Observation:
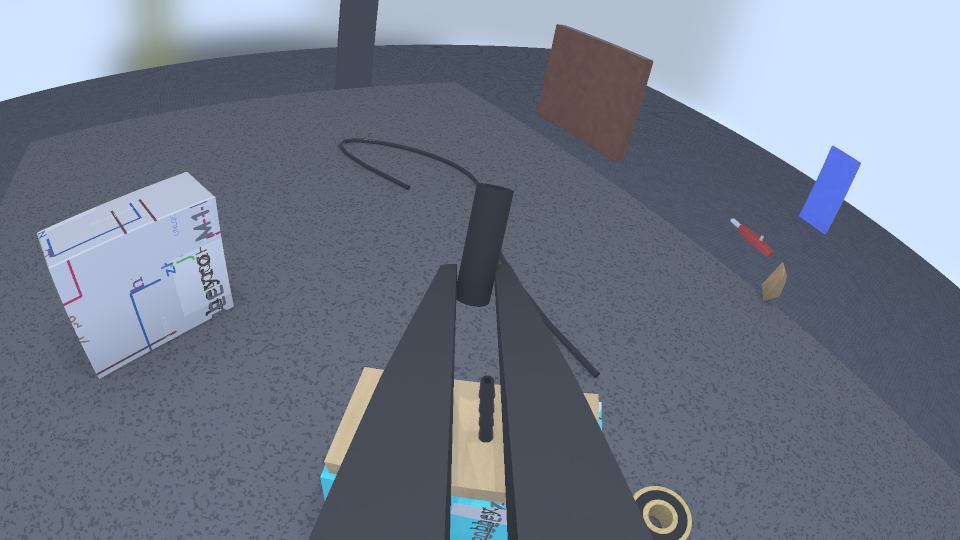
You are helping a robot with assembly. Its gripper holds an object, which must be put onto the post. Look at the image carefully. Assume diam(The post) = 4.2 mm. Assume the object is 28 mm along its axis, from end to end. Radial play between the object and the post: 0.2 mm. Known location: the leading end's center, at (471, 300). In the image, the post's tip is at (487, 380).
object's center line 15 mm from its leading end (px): (483, 242)
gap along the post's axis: 0.0136 m
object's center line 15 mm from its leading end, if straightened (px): (471, 249)
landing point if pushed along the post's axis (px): (472, 339)
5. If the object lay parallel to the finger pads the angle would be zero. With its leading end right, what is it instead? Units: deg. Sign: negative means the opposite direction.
-11
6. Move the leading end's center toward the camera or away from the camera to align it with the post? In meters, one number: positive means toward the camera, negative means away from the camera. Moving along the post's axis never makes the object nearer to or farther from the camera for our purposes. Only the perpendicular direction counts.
+0.0145
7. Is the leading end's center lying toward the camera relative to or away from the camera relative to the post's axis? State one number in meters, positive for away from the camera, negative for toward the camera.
+0.0145
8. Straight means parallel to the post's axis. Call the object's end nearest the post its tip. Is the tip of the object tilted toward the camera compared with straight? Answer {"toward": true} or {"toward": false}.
{"toward": true}
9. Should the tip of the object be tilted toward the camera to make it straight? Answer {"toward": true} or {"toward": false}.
{"toward": false}
